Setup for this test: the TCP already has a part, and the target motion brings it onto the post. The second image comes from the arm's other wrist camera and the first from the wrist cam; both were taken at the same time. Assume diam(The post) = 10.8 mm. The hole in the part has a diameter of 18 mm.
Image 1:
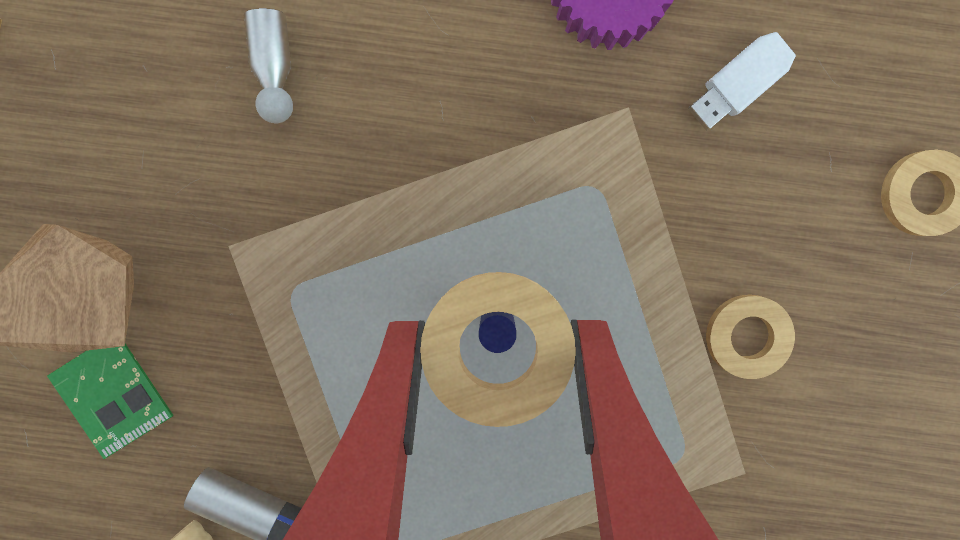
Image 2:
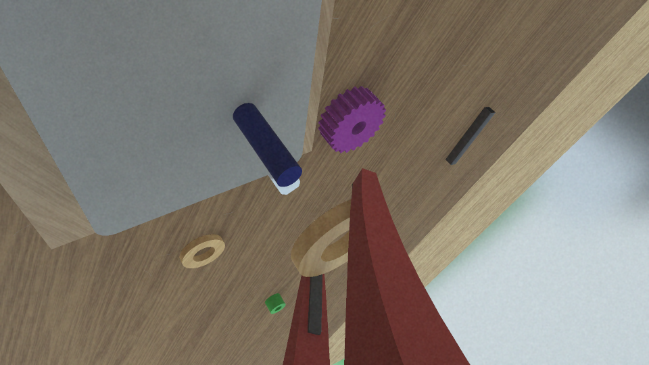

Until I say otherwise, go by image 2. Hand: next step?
It's lined up and straight, so guide it straight on.

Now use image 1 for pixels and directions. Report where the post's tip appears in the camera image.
(497, 334)

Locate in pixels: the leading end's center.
(497, 346)

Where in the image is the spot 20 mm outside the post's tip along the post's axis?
(497, 348)

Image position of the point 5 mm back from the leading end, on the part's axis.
(497, 350)

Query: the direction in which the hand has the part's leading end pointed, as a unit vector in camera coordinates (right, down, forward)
[0.01, -0.08, 1.00]

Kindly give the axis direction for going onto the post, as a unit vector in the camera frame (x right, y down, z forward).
[0.01, -0.08, 1.00]

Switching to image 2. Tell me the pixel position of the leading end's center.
(334, 231)

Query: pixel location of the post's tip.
(289, 176)

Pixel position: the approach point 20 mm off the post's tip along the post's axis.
(317, 216)

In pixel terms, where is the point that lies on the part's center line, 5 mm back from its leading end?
(342, 242)

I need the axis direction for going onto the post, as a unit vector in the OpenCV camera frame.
[-0.54, -0.70, 0.46]

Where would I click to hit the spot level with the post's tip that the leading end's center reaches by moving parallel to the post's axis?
(294, 176)

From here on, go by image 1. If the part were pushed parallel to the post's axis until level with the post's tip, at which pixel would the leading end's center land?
(497, 326)
